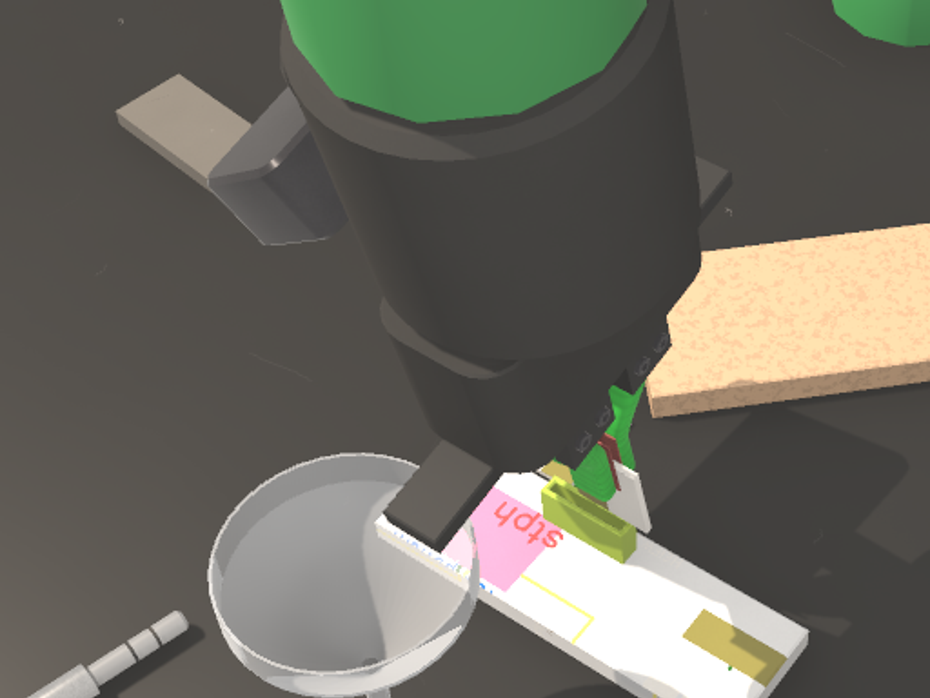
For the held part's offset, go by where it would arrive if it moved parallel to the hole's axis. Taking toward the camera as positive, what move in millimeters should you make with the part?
-4 mm
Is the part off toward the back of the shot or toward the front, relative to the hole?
Toward the front
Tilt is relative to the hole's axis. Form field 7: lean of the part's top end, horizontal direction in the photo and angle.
Left, 6°
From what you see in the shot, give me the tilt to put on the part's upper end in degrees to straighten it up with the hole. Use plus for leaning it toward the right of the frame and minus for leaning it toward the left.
6°
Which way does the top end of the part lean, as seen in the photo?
Left
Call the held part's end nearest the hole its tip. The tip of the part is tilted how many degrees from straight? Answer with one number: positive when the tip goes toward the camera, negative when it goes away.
-9°
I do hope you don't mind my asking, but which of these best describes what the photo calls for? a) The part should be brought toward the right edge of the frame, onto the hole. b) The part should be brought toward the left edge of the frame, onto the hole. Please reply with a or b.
b
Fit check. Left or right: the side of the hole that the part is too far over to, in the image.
Right
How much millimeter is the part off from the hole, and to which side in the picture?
8 mm to the right
